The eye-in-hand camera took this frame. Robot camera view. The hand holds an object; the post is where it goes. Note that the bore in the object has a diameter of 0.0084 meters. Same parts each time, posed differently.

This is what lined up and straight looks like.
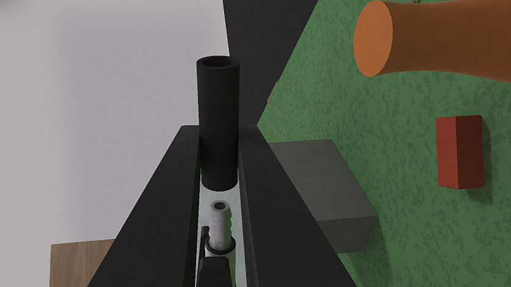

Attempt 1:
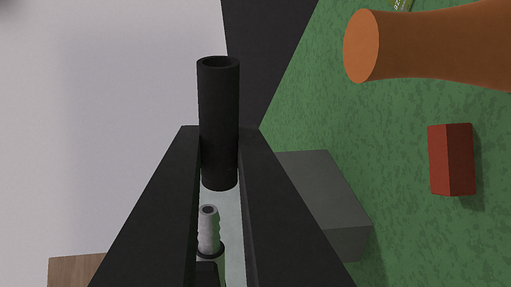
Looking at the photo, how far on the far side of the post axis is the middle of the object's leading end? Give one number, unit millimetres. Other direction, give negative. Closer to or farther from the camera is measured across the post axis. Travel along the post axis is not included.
0
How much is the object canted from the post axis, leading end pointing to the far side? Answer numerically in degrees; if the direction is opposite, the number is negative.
2
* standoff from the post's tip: 11 mm

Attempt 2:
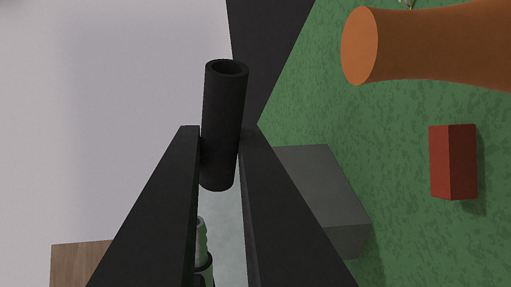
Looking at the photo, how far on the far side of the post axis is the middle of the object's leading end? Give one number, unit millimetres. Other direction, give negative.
7
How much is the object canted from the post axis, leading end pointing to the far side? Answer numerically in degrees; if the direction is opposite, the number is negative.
5
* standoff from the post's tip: 10 mm

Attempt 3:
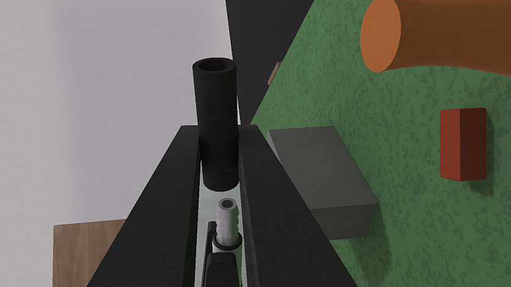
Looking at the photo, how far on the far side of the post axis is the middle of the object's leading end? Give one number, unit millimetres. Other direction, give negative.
-1
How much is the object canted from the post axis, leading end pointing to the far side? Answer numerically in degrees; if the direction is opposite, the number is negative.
0
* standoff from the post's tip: 11 mm
